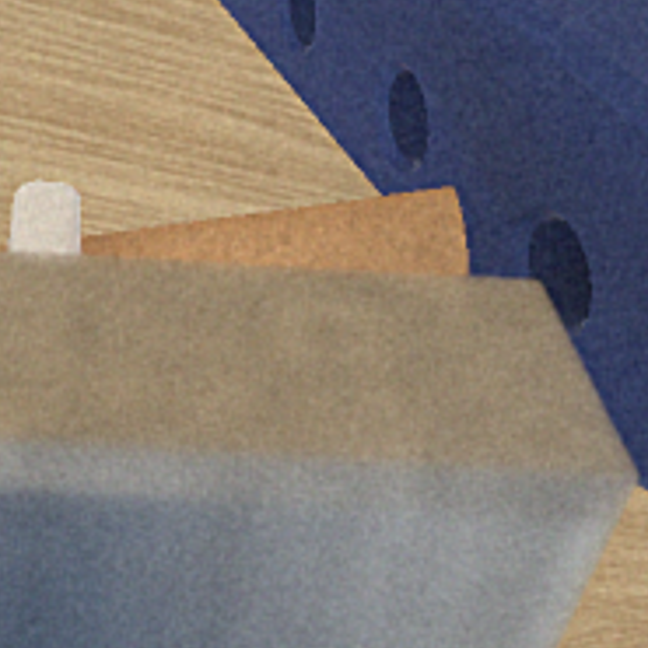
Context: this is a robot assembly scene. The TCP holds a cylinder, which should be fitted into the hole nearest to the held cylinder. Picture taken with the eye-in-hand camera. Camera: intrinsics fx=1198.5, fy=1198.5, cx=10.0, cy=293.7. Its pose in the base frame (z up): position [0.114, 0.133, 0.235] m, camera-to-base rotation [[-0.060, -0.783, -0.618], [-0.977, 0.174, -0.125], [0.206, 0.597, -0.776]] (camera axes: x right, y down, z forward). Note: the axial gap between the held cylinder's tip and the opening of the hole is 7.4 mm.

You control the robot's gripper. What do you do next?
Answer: Tilt the cylinder's back end 4 degrees down in the image and 19 degrees closer to the camera, pivoting on its tip. Shift the cylinder 4.2 mm down in the image. Then guide it straight in.

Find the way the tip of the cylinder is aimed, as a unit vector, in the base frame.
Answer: [0.17, -0.94, 0.29]

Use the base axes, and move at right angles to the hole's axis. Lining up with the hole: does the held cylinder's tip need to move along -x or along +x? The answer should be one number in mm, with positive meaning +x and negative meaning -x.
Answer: -3.0

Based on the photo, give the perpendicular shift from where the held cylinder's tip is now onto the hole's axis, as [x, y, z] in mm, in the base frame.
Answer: [-3.0, 0.0, 3.0]
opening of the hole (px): (548, 274)
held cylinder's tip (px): (457, 240)
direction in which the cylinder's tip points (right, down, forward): [0.97, -0.12, -0.21]
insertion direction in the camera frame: [0.98, -0.17, 0.13]
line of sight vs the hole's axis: 59 degrees
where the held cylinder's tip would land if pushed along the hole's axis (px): (537, 226)
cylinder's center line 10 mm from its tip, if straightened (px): (345, 261)
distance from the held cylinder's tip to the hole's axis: 4.2 mm
